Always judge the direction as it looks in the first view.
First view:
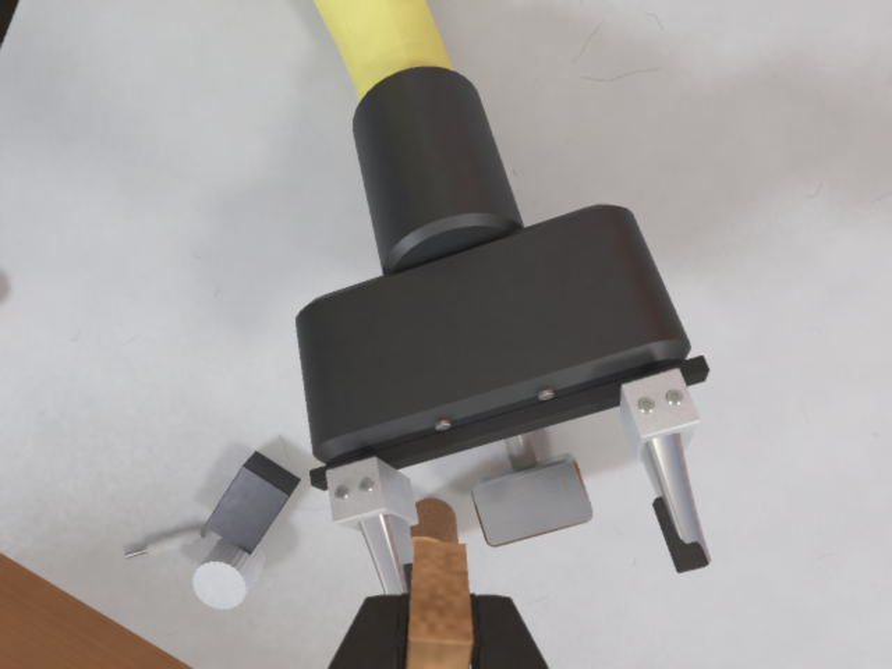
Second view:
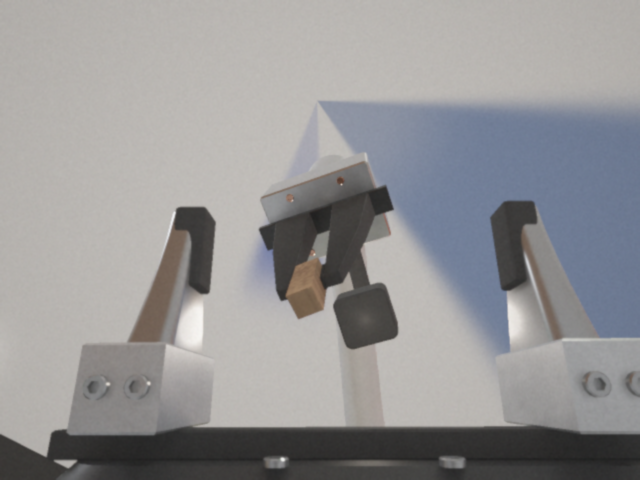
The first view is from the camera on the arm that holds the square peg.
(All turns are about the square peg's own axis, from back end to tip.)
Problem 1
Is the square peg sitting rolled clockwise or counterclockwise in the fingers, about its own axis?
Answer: Clockwise
